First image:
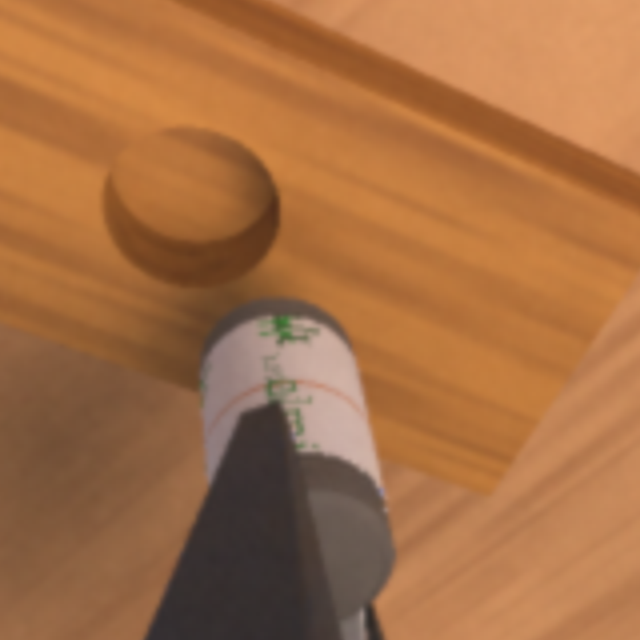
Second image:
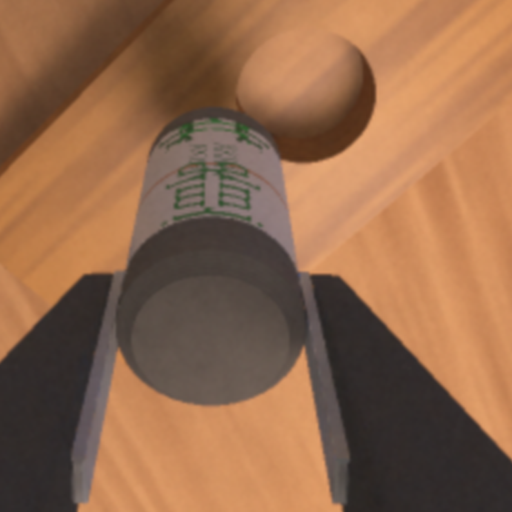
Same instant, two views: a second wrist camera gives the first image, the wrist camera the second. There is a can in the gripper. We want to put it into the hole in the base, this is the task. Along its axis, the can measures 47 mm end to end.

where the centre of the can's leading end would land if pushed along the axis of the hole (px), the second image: x=214, y=129
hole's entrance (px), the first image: x=192, y=210
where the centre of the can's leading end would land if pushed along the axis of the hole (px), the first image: x=274, y=292
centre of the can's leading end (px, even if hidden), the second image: x=214, y=164
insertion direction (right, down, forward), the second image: [-0.01, -0.38, 0.93]
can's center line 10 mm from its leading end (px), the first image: x=281, y=397
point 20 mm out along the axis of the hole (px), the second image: x=319, y=134
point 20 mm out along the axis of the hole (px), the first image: x=187, y=283
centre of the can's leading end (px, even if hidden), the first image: x=276, y=357
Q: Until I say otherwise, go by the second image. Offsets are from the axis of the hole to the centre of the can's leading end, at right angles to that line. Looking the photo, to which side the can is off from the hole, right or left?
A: Left
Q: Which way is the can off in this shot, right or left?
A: It's off to the left.
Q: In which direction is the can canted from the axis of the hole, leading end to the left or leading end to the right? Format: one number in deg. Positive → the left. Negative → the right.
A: -1
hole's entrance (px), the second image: x=306, y=98
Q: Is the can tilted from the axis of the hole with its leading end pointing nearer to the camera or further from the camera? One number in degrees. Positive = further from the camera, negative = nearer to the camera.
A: -3
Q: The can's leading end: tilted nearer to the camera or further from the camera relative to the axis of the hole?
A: nearer
